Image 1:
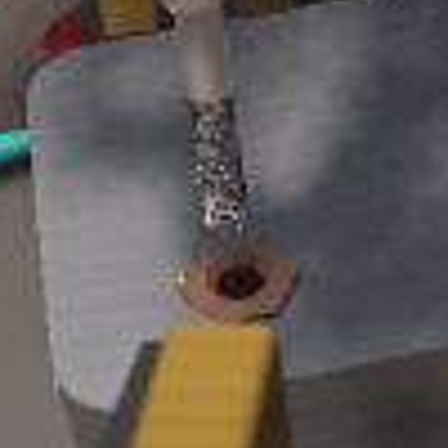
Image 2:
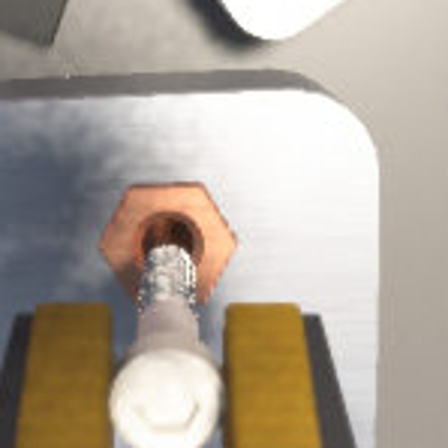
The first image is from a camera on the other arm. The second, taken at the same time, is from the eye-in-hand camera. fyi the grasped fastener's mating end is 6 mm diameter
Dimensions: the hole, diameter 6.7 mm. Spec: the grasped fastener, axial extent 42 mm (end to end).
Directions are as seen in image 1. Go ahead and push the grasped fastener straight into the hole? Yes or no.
Yes. It's lined up and straight, so guide it straight in.
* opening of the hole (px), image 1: (238, 275)
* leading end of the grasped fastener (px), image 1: (228, 218)
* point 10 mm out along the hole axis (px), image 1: (229, 221)
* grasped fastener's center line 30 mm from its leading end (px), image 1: (201, 34)
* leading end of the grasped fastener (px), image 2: (167, 268)
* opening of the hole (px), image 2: (167, 246)
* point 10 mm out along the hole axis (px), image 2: (167, 267)
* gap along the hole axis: 10.6 mm
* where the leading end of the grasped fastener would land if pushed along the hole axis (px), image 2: (167, 246)
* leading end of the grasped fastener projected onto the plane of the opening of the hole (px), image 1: (238, 275)
